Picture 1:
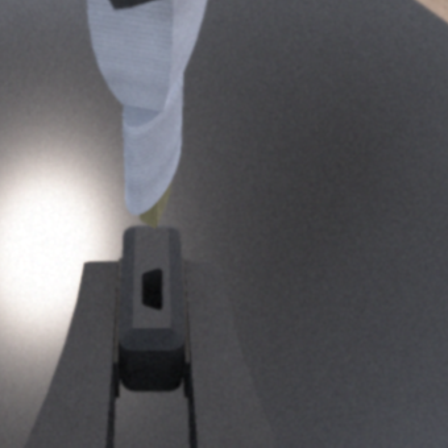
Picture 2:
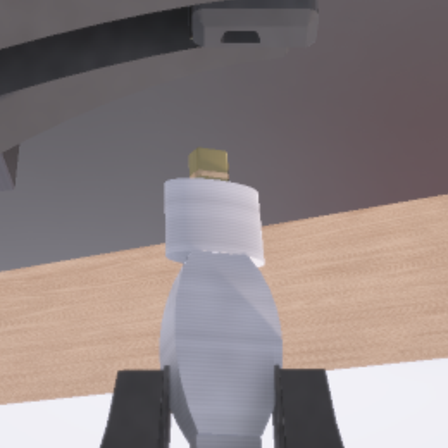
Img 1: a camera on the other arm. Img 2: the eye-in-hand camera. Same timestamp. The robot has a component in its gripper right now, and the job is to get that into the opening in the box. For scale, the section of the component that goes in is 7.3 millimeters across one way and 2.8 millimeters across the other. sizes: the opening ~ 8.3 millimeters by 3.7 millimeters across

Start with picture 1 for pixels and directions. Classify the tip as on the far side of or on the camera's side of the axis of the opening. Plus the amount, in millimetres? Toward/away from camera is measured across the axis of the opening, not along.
6 mm to the camera's side
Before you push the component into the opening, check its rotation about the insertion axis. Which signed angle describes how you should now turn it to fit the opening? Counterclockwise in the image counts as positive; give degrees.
+18°
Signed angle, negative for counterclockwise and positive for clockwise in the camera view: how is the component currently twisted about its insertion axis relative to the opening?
18°
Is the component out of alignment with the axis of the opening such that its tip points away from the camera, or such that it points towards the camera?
Towards
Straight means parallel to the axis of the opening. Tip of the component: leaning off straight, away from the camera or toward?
Toward
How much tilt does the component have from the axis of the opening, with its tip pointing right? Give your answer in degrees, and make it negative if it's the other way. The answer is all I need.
0
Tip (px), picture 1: (154, 208)
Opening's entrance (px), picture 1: (152, 288)
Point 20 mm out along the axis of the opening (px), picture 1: (152, 211)
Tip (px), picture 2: (210, 153)
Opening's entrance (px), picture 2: (240, 37)
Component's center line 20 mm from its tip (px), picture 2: (215, 253)
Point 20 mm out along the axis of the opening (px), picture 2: (242, 117)
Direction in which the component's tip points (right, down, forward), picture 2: [-0.06, -0.78, 0.62]
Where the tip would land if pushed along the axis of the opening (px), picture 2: (211, 38)
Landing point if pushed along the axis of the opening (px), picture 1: (153, 320)
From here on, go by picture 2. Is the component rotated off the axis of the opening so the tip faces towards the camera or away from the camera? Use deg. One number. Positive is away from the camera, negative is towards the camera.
0
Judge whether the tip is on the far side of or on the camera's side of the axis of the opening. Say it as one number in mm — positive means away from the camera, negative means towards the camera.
0
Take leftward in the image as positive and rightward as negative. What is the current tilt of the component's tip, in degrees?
3°
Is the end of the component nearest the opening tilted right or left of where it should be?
left
